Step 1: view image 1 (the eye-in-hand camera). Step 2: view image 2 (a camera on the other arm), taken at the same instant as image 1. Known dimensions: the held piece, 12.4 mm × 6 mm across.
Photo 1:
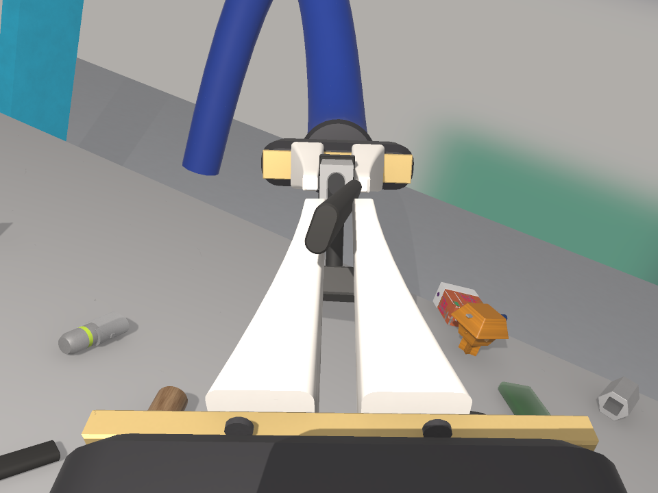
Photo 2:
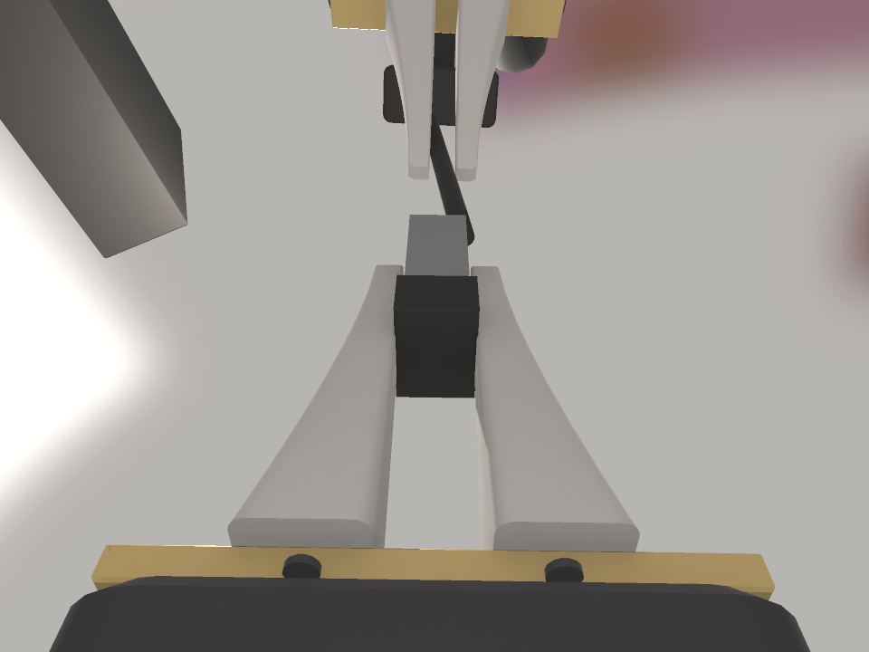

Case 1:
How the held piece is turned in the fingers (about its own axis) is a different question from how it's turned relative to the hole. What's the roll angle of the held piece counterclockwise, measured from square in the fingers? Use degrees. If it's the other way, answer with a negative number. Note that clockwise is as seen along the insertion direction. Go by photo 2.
-20
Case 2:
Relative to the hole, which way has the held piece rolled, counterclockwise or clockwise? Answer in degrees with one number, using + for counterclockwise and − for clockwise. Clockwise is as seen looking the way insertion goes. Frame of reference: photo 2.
-18
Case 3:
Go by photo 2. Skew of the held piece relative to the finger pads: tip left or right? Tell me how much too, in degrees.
6 degrees right
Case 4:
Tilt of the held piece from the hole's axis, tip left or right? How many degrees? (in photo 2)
6 degrees right
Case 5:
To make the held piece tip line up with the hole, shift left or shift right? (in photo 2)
left
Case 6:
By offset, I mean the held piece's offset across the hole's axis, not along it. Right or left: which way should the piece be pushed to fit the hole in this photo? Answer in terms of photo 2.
It should be pushed to the left.
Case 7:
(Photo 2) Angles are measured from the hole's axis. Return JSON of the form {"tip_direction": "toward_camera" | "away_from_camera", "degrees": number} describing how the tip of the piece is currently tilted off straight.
{"tip_direction": "toward_camera", "degrees": 3}
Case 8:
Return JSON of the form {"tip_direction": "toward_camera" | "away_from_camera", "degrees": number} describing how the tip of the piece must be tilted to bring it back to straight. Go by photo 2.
{"tip_direction": "away_from_camera", "degrees": 3}
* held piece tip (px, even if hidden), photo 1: (351,194)
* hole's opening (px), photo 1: (336,189)
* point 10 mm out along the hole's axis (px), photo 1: (335,192)
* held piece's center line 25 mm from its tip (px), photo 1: (346,200)
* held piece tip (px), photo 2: (460,227)
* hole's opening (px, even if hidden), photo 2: (437,250)
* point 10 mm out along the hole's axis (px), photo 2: (437,232)
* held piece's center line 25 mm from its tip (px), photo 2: (450,193)
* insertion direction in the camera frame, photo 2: [-0.01, 0.58, -0.82]
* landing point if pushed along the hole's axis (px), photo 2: (461,249)
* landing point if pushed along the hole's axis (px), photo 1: (351,190)
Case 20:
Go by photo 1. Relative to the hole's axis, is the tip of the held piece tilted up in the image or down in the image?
down
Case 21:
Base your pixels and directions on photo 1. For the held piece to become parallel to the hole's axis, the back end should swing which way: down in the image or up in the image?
down
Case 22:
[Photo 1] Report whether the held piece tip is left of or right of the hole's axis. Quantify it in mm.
6.3 mm right
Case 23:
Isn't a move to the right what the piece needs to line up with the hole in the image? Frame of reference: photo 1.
No
